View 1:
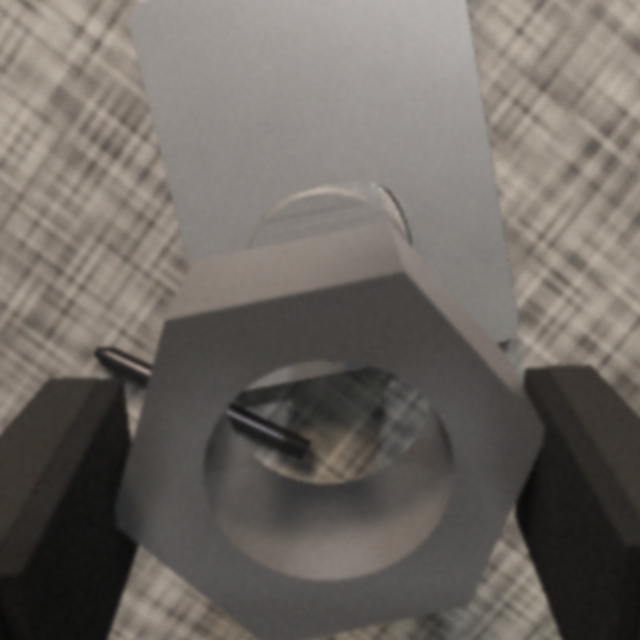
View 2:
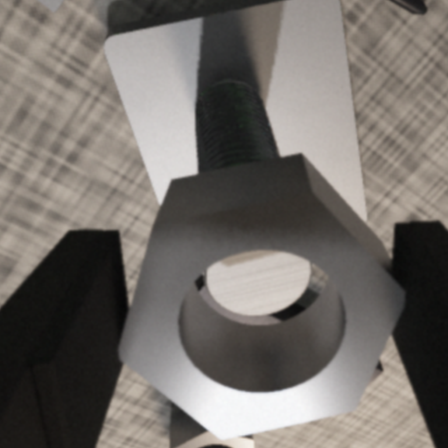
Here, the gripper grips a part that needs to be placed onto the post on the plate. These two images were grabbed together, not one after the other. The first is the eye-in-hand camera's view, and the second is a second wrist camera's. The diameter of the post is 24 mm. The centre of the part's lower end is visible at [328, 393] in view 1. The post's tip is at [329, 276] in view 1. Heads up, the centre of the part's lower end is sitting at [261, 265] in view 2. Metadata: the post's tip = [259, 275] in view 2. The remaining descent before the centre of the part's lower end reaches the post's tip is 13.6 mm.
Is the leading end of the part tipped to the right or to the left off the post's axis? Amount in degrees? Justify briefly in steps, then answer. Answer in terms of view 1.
Leading end at [328, 393]
20 mm back along its center line: [330, 474]
If it were straight, that would be at [310, 442]
The difference has a component of 18.6 px to the right
At about 10.06 px/mm, that's 18.6 / 10.06 = 1.8 mm
Its rear end leans asin(1.8 / 20) = 5° that way, so its leading end points to the left
Final answer: Left, 5 degrees
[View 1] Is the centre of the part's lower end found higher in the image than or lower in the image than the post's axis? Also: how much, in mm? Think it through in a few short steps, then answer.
Leading end at [328, 393], post at [329, 276]
Gap along the axis ≈ 13.6 mm
Pushed straight on, it lands at [337, 369]
Its miss has a component of 92.8 px toward the bottom of the picture
Scale that way ≈ 7.36 px/mm
Offset = 92.8 / 7.36 = 12.6 mm
Final answer: Lower, 12.6 mm
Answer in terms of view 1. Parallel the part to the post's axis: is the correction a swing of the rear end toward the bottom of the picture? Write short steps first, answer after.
Leading end at [328, 393]
20 mm back along its center line: [330, 474]
If it were straight, that would be at [310, 442]
The difference has a component of 33.3 px toward the bottom of the picture
At about 9.58 px/mm, that's 33.3 / 9.58 = 3.5 mm
Its rear end leans asin(3.5 / 20) = 10° that way, so its leading end points toward the top of the picture
Final answer: No
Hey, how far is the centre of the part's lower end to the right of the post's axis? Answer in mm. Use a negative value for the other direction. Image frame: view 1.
0.8
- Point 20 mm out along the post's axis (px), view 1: [313, 296]
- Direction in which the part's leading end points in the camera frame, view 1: [-0.10, -0.40, 0.91]
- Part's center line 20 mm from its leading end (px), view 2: [263, 324]
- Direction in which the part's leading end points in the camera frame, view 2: [-0.10, -0.40, 0.91]
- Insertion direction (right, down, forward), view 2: [-0.19, -0.55, 0.81]
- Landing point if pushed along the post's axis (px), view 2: [254, 225]
